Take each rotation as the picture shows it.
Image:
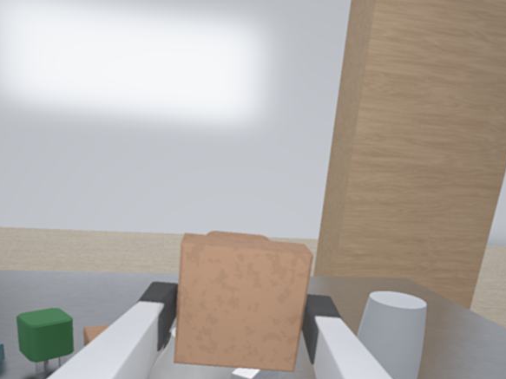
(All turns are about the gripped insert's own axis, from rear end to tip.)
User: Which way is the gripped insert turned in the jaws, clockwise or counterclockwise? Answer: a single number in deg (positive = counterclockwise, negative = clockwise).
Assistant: -1
